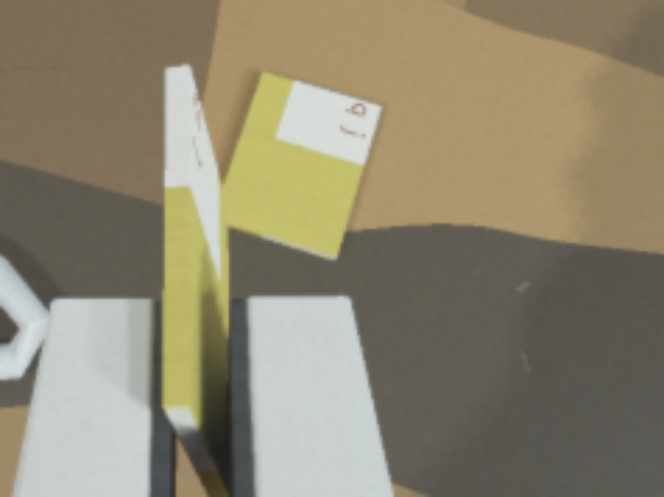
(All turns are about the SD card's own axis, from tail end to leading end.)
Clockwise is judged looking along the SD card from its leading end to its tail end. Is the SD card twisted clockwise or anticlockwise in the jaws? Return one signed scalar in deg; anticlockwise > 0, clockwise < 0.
-8.8
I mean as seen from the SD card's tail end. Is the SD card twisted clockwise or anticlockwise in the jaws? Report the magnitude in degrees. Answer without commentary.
Anticlockwise, 8.8°
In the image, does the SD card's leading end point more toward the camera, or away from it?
Away
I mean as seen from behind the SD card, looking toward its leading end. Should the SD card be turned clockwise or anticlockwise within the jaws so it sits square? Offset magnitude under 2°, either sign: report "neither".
Clockwise
